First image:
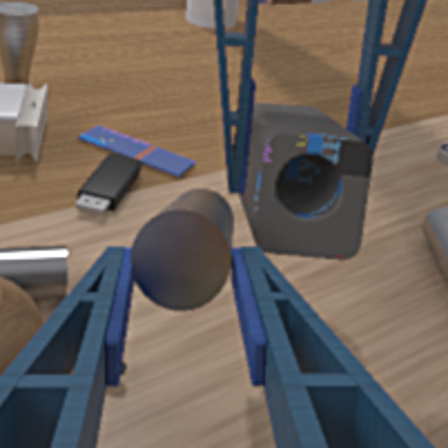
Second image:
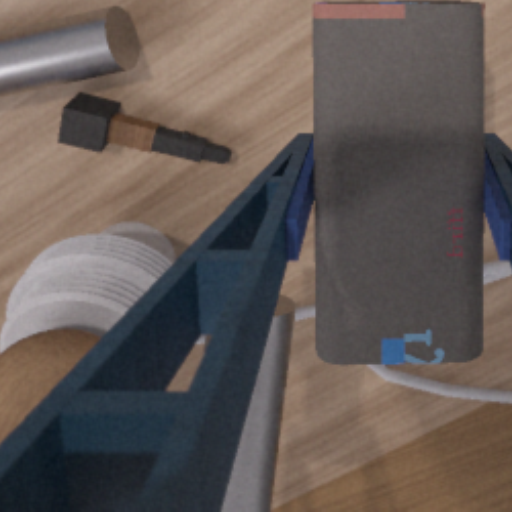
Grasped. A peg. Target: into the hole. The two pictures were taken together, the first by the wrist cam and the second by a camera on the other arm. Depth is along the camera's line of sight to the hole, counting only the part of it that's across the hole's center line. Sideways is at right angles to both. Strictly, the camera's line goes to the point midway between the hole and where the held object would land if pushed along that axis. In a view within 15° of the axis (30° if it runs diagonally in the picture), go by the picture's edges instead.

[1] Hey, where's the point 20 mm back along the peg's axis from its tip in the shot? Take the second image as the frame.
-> (241, 393)

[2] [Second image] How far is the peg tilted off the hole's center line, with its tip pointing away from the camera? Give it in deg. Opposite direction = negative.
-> 11

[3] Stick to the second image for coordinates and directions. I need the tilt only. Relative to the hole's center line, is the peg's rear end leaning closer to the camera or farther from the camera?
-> Closer

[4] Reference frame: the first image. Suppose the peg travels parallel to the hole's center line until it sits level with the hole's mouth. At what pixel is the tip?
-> (200, 218)

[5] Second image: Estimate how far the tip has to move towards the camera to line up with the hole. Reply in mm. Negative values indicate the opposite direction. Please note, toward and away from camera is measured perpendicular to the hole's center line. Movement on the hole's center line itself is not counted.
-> 16.0

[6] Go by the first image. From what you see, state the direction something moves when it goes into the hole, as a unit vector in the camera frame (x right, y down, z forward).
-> [-0.02, -0.16, 0.99]

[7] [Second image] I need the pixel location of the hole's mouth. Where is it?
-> (391, 320)

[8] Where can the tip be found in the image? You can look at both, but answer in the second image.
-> (254, 302)

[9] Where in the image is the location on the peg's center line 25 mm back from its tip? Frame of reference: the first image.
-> (195, 231)

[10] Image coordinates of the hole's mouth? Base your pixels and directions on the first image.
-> (310, 186)

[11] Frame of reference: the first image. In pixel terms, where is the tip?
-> (201, 221)

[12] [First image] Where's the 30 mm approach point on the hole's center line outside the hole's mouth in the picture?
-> (333, 217)

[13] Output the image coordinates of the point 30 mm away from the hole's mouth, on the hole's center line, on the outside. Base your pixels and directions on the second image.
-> (391, 452)

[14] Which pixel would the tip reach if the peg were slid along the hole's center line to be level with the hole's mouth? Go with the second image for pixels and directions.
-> (253, 292)

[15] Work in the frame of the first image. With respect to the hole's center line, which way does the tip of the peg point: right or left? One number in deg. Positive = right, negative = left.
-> 1
